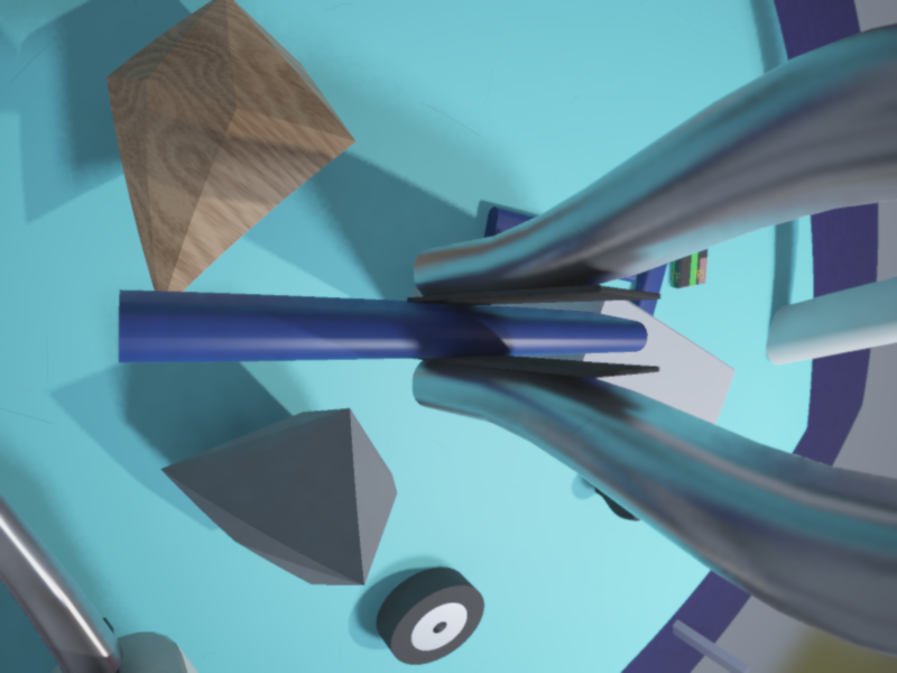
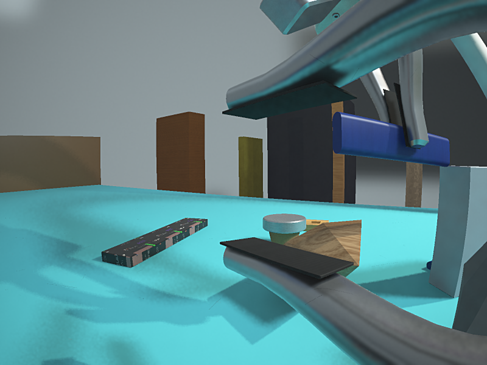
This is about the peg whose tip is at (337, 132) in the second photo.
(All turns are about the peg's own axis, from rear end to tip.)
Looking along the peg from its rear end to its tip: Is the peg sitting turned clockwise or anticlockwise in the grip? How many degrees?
9° anticlockwise

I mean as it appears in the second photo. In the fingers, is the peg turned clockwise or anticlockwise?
Clockwise

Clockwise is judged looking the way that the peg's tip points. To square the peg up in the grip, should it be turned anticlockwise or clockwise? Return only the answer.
Clockwise
